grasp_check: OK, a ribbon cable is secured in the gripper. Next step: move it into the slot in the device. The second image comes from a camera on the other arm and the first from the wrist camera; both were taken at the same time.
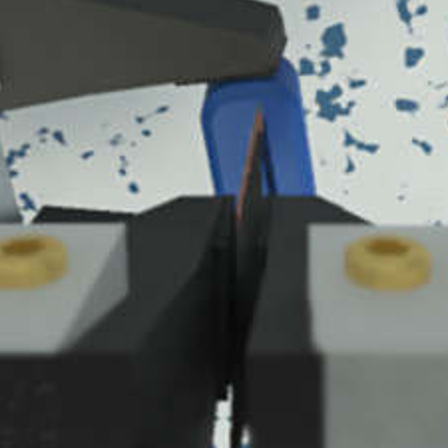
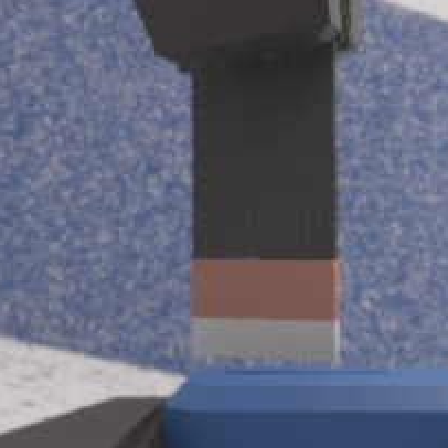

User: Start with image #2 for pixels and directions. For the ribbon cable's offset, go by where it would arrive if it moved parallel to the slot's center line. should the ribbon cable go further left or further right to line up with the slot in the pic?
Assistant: further right
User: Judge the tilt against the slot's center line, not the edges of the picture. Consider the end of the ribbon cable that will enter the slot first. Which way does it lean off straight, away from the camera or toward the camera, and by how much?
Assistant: Toward the camera, 2°
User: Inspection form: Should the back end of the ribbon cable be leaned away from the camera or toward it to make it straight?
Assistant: The back end should be leaned 2° toward the camera.
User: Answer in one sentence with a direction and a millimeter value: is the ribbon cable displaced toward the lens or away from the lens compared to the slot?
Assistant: It is displaced 1.8 mm toward the lens.
